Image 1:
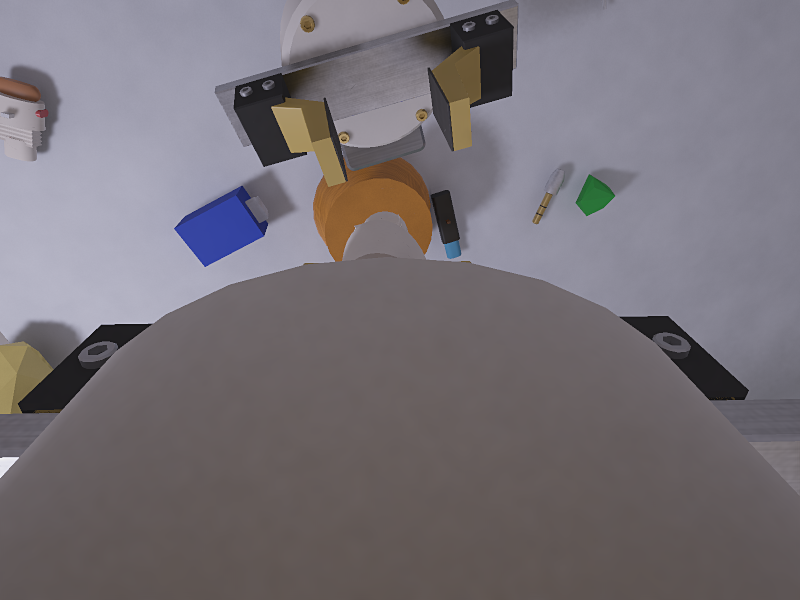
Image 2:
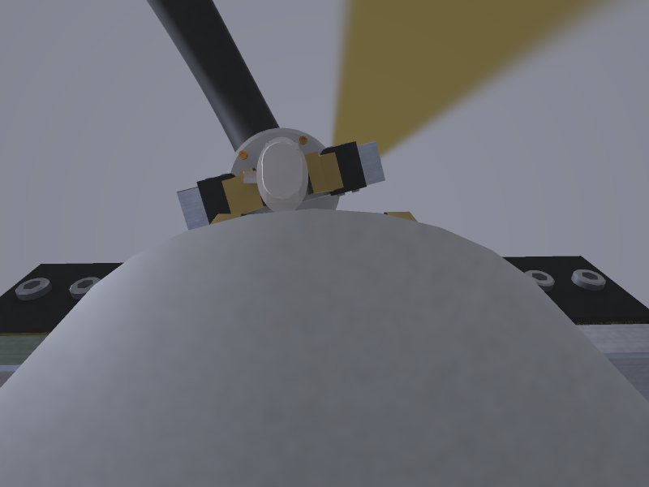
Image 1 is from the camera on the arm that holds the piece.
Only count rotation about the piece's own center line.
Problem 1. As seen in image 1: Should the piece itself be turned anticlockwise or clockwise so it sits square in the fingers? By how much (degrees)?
clockwise, 14°

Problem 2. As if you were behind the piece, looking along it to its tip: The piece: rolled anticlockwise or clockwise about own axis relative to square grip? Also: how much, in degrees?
anticlockwise, 14°

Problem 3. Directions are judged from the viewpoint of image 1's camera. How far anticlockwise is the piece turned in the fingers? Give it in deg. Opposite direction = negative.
14

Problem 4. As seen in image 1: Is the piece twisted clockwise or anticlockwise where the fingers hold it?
anticlockwise
